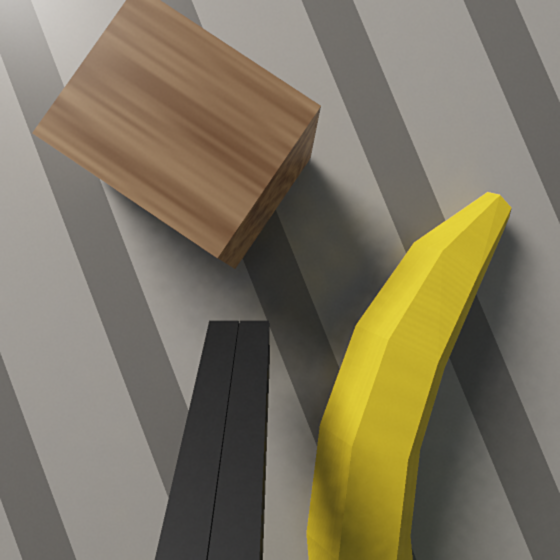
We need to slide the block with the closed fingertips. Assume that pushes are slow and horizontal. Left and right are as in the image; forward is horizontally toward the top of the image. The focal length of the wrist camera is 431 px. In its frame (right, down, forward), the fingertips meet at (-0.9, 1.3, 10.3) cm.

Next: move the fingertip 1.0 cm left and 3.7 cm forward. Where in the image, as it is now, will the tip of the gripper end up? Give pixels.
(199, 183)

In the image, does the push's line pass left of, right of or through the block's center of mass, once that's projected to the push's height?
Through it

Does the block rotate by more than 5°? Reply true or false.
false

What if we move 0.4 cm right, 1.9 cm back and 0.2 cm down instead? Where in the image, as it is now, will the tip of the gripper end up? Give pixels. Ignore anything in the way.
(257, 415)

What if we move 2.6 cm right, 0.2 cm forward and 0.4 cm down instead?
(347, 327)

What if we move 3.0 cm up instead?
(224, 352)

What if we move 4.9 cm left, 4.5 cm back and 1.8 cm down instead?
(70, 492)

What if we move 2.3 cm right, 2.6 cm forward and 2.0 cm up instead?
(348, 212)
